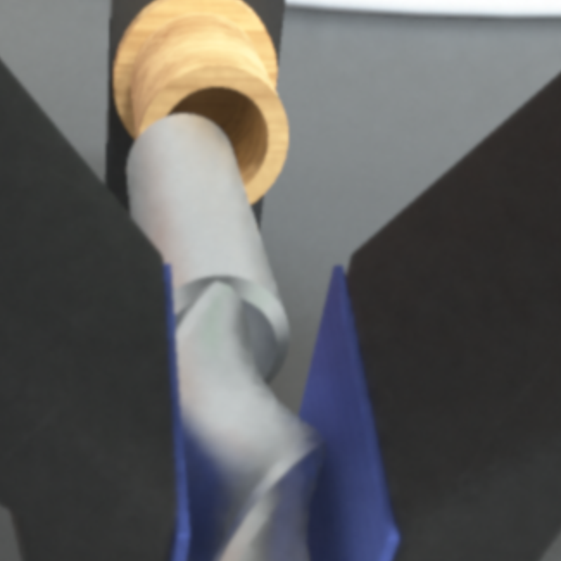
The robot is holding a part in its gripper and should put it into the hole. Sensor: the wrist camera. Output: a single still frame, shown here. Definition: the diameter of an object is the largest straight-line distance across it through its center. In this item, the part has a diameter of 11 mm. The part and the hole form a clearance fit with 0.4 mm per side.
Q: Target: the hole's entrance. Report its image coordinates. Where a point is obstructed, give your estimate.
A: x=213, y=144
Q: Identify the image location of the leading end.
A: x=179, y=165
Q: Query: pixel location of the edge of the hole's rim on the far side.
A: x=225, y=196
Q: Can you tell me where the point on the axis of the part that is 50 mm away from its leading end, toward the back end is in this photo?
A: x=228, y=404
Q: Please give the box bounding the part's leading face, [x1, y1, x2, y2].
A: [137, 122, 222, 207]
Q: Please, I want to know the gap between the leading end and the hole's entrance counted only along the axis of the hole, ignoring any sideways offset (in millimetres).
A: 4.6 mm
